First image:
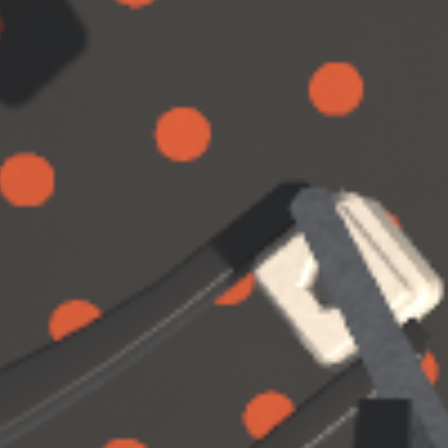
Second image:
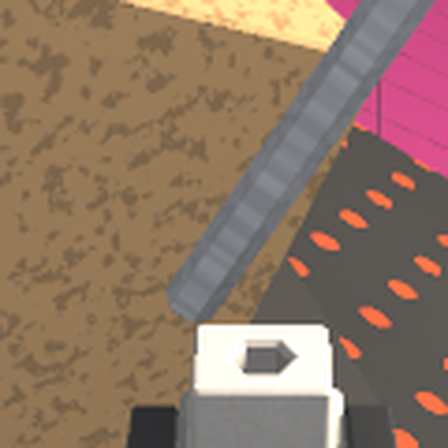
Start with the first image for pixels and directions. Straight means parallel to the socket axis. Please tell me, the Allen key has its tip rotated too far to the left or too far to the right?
Too far to the left.
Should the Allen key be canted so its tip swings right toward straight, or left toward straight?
Right
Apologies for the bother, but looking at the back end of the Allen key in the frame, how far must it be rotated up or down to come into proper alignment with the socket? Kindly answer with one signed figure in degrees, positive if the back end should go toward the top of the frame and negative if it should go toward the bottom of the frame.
+24°
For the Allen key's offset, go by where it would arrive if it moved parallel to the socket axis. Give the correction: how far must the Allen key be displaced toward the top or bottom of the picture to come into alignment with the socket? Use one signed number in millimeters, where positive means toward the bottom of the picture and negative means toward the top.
+7.4 mm
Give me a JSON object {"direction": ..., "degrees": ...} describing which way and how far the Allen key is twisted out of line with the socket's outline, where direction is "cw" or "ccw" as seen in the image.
{"direction": "cw", "degrees": 16}
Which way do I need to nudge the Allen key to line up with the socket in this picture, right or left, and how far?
Right, 1.2 mm
